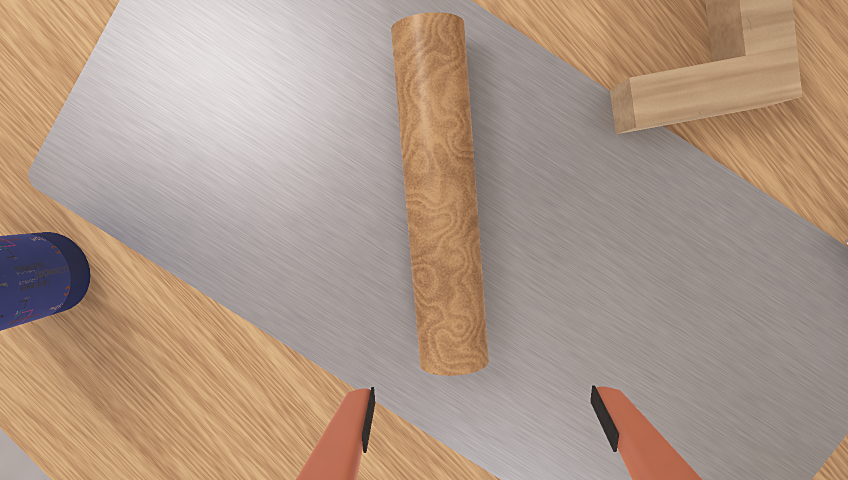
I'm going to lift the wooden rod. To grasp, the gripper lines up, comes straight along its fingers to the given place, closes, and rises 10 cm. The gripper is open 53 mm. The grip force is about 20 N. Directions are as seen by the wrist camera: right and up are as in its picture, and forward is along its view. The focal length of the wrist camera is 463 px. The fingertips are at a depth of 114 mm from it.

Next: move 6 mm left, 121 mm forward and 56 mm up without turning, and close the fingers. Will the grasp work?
No.

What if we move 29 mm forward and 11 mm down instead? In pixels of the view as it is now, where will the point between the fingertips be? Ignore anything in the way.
(470, 398)

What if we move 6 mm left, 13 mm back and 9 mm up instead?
(462, 372)

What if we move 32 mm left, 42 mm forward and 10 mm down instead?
(372, 383)
